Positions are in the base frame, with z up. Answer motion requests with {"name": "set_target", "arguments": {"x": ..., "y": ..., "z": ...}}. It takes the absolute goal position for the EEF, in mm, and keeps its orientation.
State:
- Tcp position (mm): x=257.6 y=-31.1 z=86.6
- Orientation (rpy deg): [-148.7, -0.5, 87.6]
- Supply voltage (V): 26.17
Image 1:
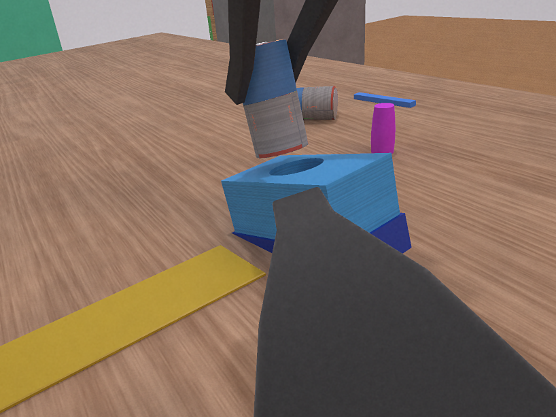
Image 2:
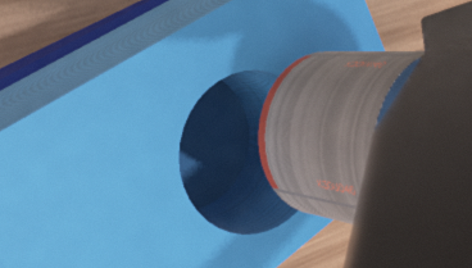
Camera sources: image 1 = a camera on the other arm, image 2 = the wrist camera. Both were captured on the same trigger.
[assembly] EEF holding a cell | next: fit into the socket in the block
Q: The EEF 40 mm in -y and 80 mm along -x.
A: {"name": "set_target", "arguments": {"x": 177.6, "y": -71.1, "z": 86.6}}
